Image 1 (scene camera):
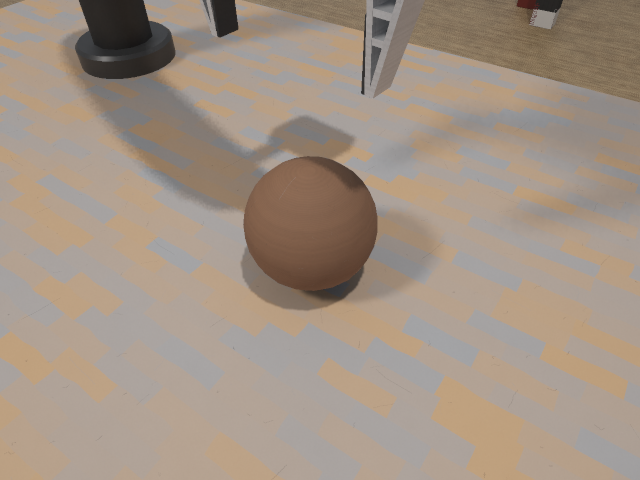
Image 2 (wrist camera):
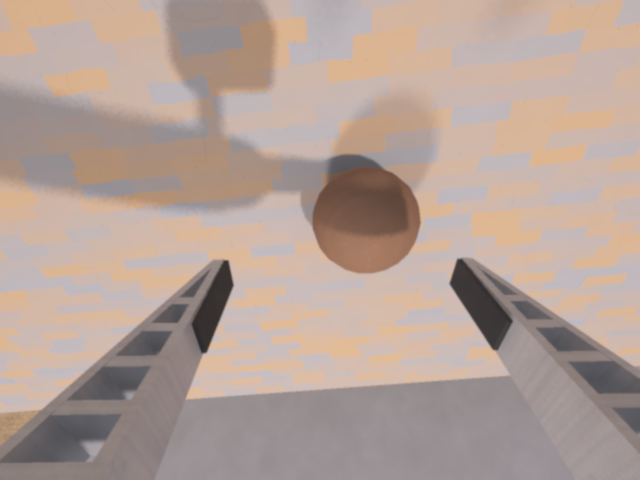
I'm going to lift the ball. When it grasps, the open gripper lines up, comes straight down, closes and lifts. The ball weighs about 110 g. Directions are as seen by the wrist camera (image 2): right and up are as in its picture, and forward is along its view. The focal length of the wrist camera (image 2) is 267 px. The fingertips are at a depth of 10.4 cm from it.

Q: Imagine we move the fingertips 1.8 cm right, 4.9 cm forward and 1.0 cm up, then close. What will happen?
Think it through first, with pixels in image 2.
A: Open fingertips: (292, 244) and (442, 243)
Their height above the table: 6.5 cm
Way in: clear.
The fingers overlap it by 0.5 cm from their tips.
They meet a corner or a slope.
That's too steep for friction to hold.
Answer: It slips out of the fingers as they lift.

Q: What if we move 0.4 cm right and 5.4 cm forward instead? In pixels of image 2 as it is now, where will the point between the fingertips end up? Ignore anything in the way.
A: (341, 261)

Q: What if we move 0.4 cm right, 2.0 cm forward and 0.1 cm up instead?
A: (348, 265)
